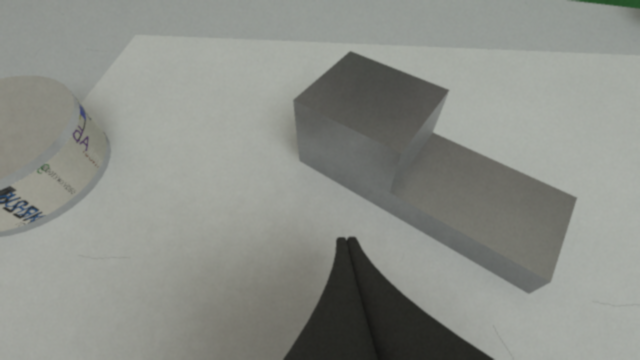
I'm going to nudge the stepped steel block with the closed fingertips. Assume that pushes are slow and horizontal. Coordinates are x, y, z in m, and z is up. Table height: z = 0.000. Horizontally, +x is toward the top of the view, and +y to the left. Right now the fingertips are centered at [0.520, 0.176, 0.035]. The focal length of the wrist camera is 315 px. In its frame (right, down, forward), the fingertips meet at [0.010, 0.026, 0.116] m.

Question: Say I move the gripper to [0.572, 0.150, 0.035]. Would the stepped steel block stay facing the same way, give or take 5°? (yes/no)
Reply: yes

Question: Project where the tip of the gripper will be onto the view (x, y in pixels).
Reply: [396, 146]

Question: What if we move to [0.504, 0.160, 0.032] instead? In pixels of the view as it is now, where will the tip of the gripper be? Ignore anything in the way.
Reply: [393, 299]
